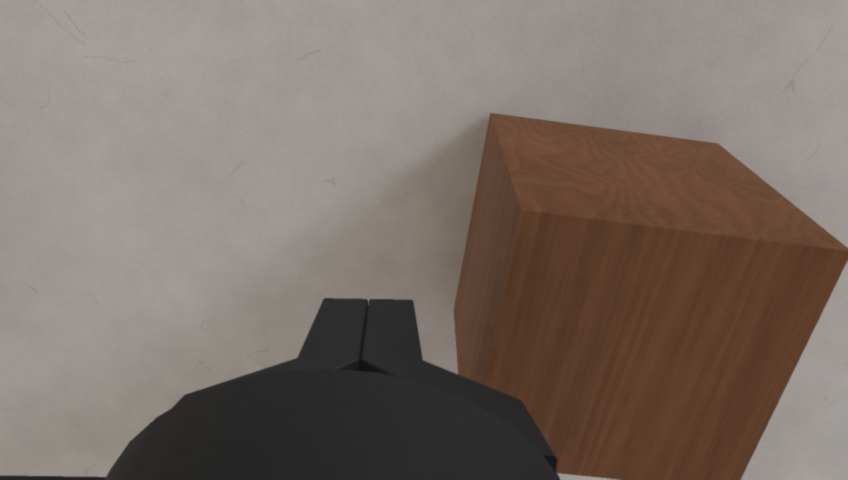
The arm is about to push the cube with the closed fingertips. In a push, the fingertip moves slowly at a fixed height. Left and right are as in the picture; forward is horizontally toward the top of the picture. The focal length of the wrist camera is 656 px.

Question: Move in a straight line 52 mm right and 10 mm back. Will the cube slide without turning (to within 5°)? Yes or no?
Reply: No
